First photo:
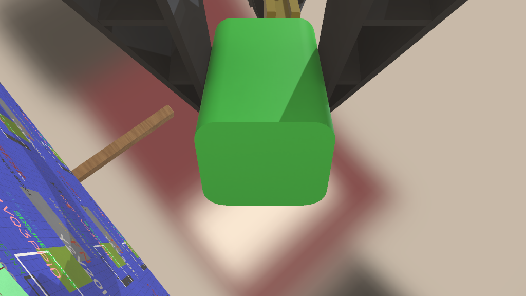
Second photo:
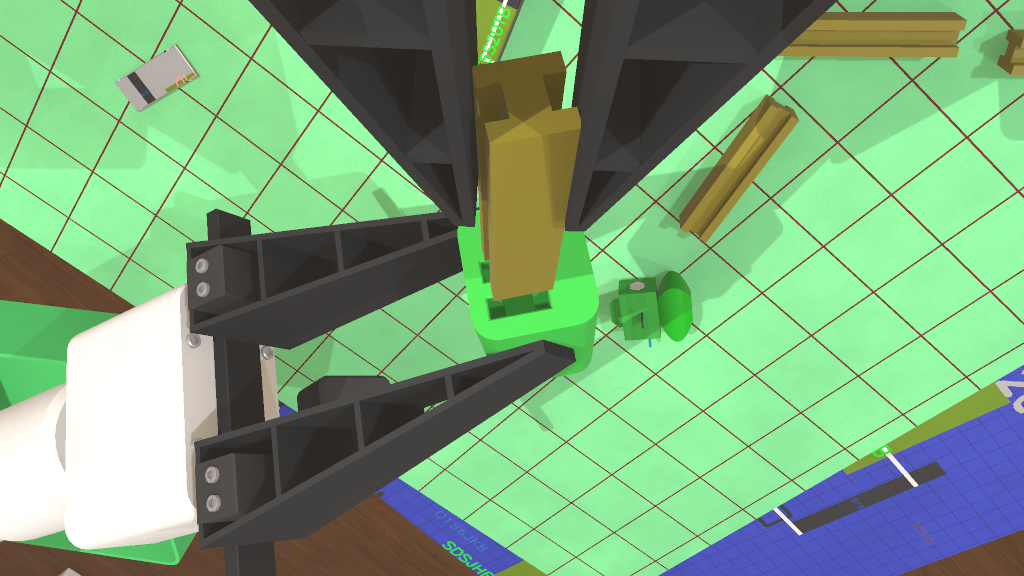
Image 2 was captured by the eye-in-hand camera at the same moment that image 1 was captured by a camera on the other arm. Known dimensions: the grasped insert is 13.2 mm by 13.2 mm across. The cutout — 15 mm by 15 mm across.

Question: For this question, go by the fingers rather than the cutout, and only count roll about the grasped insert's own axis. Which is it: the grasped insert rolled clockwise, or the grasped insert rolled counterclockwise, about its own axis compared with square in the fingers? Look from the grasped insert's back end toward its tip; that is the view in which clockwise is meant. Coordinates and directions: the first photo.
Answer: counterclockwise
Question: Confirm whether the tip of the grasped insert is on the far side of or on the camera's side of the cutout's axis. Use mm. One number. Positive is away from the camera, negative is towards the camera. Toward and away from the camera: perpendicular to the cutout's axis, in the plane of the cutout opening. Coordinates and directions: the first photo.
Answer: 1.4
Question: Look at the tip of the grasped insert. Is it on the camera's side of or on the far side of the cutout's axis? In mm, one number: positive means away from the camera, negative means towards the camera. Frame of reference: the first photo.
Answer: 1.4
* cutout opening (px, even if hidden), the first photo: (276, 50)
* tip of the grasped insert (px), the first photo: (282, 28)
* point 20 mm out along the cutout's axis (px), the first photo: (275, 24)
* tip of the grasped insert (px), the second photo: (516, 267)
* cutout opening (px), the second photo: (515, 284)
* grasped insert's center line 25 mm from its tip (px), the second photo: (519, 217)
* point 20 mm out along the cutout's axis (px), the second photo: (509, 254)
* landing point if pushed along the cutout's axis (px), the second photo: (521, 294)
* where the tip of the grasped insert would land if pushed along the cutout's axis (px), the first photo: (284, 52)
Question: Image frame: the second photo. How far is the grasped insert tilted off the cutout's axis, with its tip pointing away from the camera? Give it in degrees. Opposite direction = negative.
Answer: -1
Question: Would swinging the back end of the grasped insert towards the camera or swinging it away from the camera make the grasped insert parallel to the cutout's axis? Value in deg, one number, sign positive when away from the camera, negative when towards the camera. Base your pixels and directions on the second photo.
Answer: -1
